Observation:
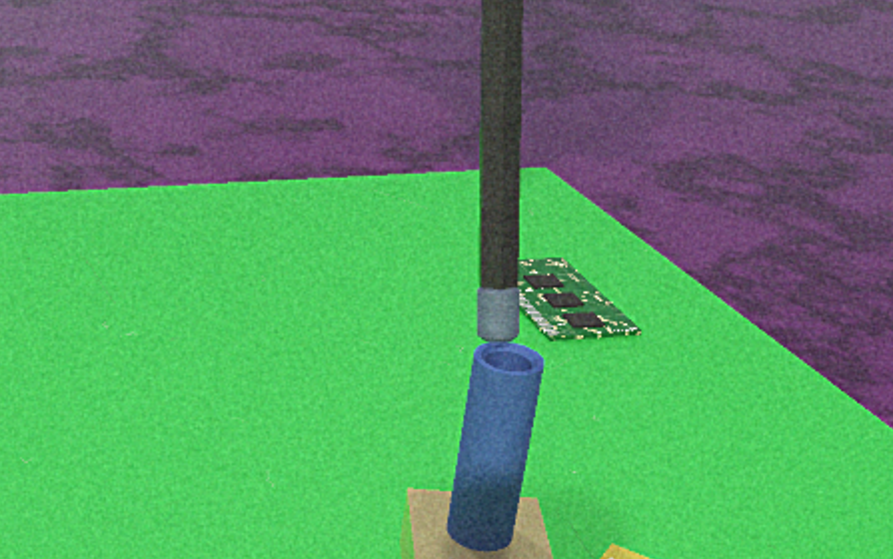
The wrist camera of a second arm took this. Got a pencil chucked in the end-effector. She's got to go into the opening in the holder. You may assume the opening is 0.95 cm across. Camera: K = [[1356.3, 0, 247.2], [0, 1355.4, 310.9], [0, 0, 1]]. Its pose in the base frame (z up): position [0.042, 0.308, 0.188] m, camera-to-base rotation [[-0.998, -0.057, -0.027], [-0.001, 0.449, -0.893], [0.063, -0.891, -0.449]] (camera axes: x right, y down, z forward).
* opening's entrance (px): (509, 357)
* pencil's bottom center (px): (497, 338)
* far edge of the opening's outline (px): (510, 347)
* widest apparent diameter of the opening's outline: 47 px
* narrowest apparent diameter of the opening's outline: 21 px
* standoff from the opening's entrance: 3.3 mm
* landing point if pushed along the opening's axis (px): (495, 352)

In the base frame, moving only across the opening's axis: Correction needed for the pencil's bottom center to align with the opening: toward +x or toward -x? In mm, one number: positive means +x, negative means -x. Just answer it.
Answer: -2.6

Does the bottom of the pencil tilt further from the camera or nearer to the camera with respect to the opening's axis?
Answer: nearer

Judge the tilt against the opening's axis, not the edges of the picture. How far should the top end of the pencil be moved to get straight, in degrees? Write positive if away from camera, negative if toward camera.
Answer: -12.5°

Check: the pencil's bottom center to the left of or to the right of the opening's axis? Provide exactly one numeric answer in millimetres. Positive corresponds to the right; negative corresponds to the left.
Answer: -2.9

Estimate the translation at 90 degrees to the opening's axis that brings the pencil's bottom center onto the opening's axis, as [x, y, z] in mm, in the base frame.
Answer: [-2.6, 1.9, 0.0]

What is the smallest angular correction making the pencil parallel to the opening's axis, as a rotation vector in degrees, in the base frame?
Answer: [-14, -5, 0]
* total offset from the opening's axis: 3.2 mm
